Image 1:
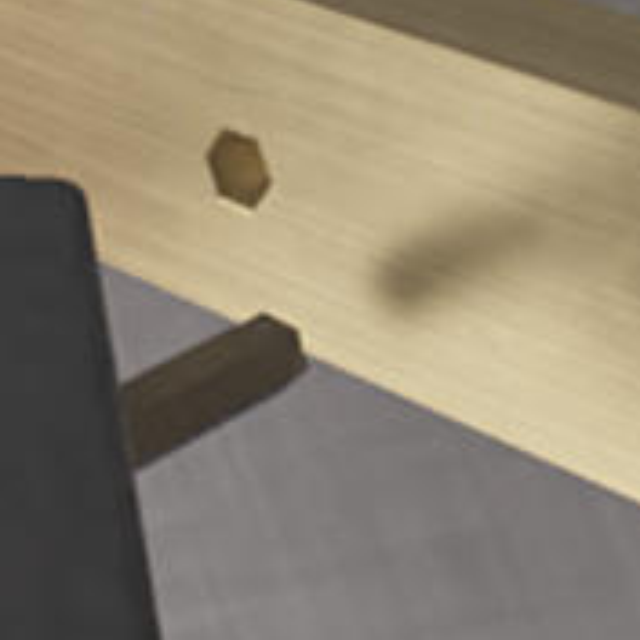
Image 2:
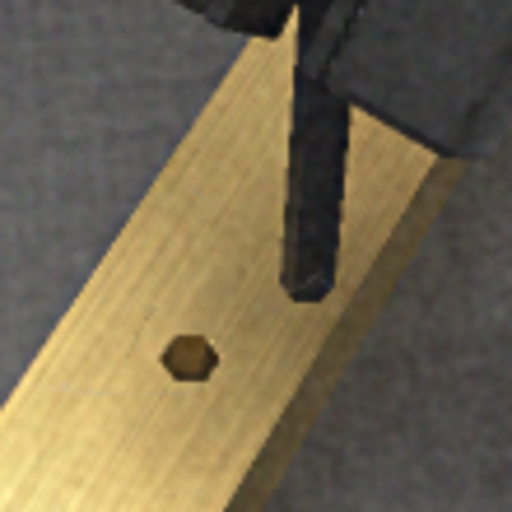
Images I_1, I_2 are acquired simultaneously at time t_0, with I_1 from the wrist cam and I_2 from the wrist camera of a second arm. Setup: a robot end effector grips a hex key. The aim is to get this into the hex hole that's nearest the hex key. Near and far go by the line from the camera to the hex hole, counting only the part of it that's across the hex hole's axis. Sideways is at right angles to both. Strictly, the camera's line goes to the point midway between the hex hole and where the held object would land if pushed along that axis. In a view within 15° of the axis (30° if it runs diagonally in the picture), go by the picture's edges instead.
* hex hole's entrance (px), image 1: [236, 170]
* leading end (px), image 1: [275, 350]
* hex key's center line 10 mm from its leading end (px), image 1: [181, 400]
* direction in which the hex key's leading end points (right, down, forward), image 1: [0.64, -0.15, 0.75]
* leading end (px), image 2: [307, 287]
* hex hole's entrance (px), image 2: [190, 357]
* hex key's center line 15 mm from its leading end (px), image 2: [317, 153]
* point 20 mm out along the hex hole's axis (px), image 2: [192, 217]
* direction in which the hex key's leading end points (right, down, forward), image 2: [-0.01, 0.60, 0.80]
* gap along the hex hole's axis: 5 mm
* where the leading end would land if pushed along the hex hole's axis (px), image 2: [303, 322]
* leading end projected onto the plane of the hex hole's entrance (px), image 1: [334, 323]

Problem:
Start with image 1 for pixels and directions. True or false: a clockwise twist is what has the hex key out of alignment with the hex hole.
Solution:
True

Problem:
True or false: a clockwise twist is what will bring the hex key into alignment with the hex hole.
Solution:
False

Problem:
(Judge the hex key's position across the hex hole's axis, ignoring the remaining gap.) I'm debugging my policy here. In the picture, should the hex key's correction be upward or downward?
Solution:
Upward

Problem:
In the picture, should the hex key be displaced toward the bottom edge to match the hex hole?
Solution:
No

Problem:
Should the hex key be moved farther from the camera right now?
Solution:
Yes

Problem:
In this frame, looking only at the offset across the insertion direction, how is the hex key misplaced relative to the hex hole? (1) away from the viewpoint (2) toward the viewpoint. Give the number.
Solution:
2

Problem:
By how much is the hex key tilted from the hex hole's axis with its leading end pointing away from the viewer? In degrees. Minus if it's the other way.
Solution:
10

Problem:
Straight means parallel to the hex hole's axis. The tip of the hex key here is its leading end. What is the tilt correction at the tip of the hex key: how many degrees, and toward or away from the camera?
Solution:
10° toward the camera
